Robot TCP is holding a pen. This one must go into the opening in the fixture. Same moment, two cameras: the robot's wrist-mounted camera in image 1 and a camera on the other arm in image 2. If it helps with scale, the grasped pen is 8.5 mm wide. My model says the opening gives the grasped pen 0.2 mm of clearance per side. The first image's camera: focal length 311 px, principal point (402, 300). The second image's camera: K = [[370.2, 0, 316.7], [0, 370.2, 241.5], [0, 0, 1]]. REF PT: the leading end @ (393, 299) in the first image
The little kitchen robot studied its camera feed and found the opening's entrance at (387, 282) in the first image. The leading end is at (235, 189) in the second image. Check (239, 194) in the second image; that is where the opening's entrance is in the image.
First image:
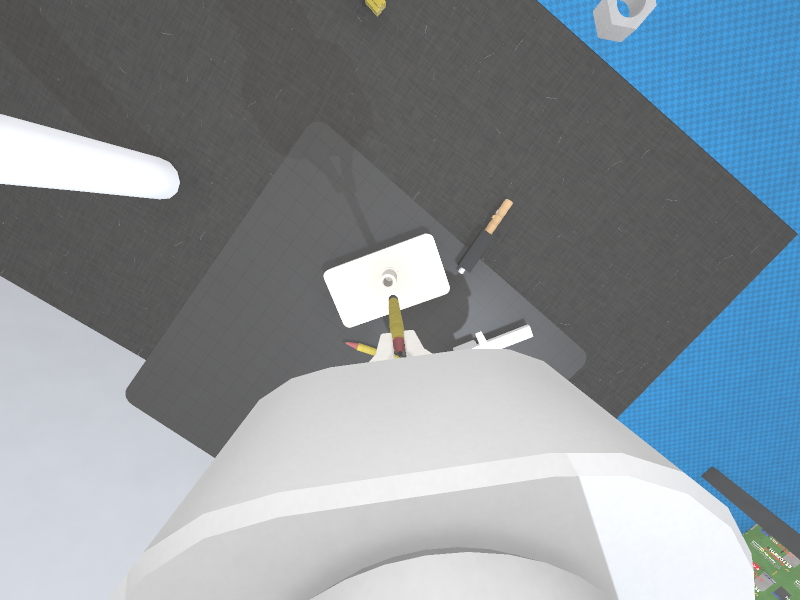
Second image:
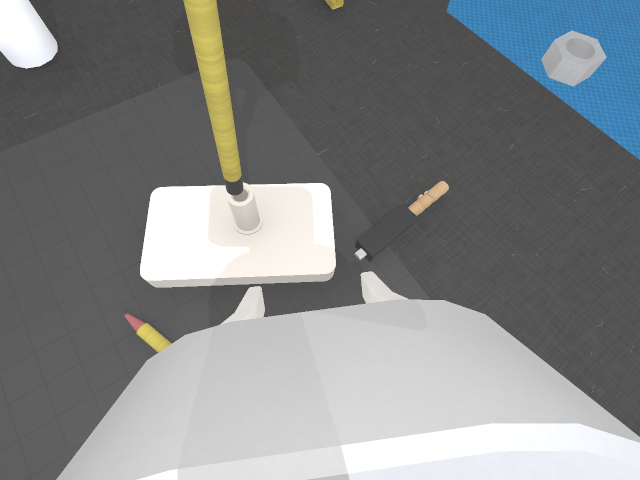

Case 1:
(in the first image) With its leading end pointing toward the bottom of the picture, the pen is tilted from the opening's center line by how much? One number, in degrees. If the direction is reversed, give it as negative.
2

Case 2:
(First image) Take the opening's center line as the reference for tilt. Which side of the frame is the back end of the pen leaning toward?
Right

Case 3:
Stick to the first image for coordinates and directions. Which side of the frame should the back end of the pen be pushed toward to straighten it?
Left

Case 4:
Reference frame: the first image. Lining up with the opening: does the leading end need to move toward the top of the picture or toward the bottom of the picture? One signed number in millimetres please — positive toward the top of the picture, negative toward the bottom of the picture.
10.7

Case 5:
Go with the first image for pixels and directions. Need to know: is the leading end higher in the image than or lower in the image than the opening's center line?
Lower

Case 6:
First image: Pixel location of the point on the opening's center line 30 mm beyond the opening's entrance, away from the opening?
(386, 288)

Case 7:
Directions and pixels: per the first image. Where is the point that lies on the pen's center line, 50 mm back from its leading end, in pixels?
(394, 313)

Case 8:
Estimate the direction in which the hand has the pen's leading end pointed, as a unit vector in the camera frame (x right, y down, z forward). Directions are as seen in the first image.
[-0.06, -0.21, 0.98]

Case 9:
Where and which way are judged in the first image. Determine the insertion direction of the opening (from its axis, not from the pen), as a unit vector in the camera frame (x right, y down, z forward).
[0.01, -0.23, 0.97]

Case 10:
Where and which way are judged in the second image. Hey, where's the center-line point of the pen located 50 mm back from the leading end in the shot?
(221, 118)

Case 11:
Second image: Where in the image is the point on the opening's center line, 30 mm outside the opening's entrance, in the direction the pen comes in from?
(230, 163)

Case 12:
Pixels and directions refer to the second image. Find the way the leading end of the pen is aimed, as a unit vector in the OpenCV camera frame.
[-0.10, 0.40, 0.91]

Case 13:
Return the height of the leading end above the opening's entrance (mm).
24.8 mm

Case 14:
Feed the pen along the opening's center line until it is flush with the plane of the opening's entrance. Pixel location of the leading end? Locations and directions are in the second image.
(242, 212)

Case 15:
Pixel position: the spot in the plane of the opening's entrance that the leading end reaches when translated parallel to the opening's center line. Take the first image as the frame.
(394, 293)
